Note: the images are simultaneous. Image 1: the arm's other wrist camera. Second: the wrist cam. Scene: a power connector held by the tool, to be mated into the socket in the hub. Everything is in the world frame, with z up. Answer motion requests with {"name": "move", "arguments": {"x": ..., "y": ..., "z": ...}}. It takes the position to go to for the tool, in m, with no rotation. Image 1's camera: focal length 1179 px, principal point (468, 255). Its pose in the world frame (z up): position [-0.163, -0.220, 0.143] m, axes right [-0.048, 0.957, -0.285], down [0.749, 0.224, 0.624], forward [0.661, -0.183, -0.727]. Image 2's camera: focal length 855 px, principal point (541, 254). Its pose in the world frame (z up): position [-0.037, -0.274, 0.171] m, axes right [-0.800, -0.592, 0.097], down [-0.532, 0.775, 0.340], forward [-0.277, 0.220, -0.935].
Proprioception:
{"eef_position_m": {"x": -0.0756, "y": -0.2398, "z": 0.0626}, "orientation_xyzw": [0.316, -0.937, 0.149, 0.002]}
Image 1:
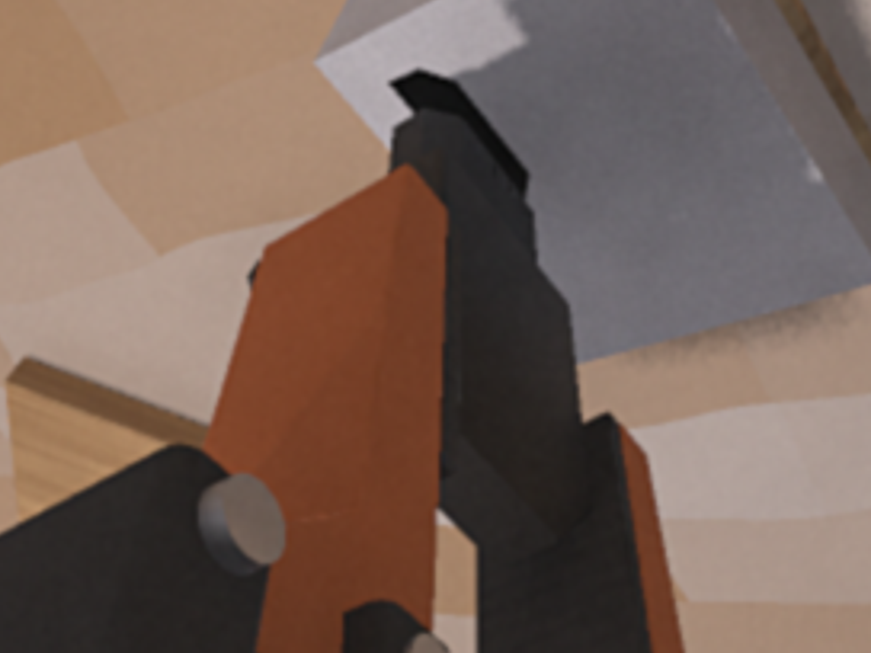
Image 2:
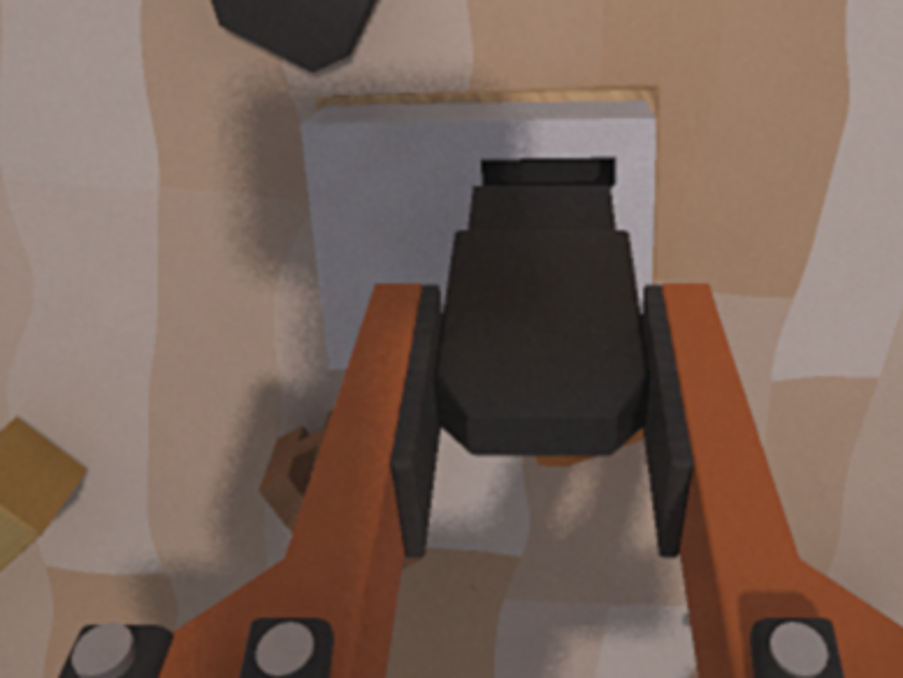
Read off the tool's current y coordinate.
-0.2398
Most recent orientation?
[0.316, -0.937, 0.149, 0.002]
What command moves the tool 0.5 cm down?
{"name": "move", "arguments": {"x": -0.0756, "y": -0.2398, "z": 0.0576}}
